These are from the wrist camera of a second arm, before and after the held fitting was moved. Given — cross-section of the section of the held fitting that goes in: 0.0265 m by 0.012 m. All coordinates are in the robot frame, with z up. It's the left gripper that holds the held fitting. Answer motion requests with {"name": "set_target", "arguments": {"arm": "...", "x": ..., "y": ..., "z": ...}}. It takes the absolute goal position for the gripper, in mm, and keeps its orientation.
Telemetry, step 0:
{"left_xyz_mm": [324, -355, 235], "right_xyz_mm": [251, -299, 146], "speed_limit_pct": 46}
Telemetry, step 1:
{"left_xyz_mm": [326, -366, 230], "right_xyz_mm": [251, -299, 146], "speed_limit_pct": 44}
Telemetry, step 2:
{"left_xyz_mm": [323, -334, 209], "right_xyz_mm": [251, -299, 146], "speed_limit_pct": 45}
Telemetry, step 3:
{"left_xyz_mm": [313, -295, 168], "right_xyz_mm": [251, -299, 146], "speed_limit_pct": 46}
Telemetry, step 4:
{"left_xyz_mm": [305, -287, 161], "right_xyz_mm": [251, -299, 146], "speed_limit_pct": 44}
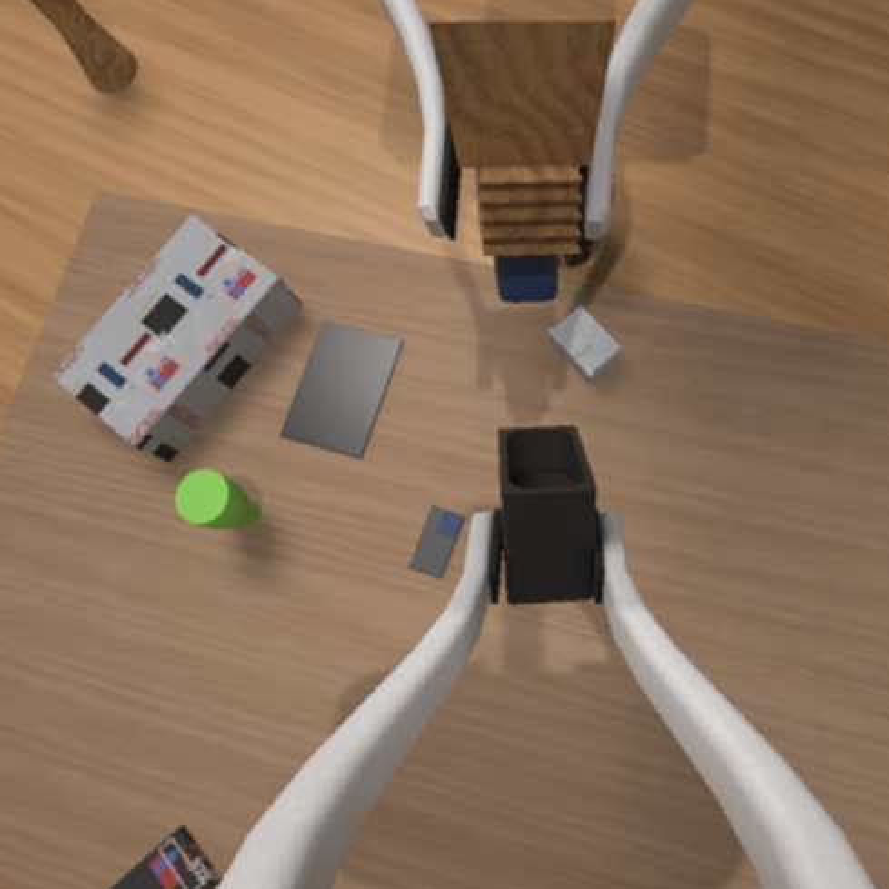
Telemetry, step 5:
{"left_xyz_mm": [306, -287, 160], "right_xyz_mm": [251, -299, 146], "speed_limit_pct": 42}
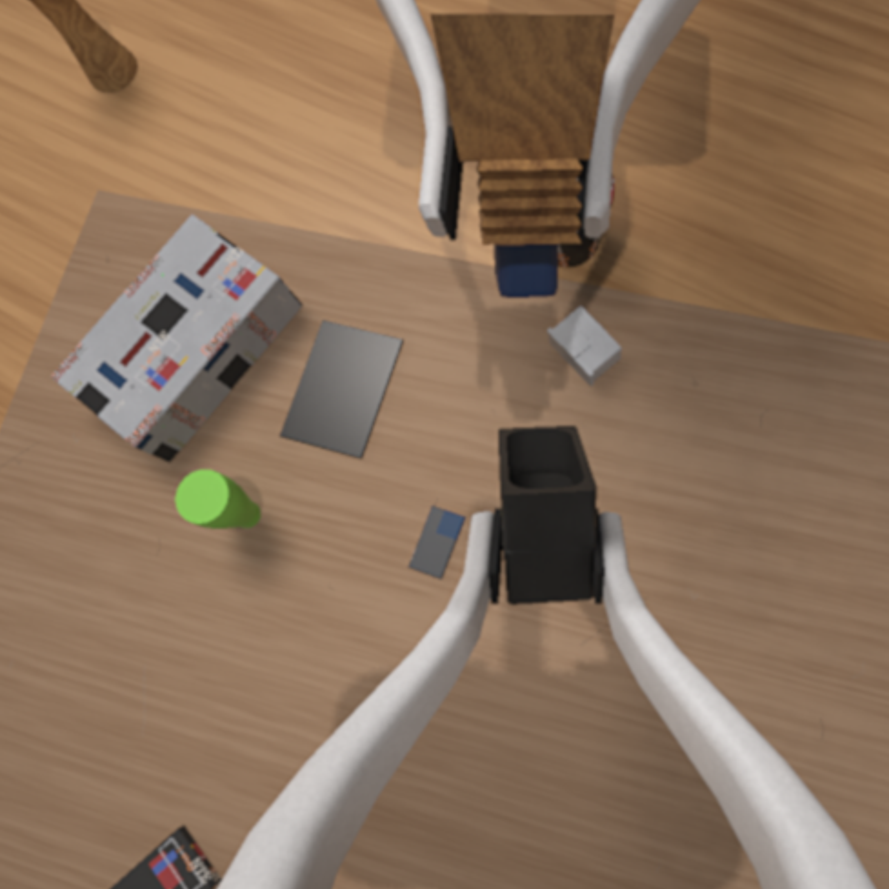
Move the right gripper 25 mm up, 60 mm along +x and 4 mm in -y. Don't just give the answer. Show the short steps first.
Now at [251, -299, 146]
Move by [60, -4, 25]
x: 251 + 60 = 311
y: -299 - 4 = -303
z: 146 + 25 = 171
Answer: {"name": "set_target", "arguments": {"arm": "right", "x": 311, "y": -303, "z": 171}}
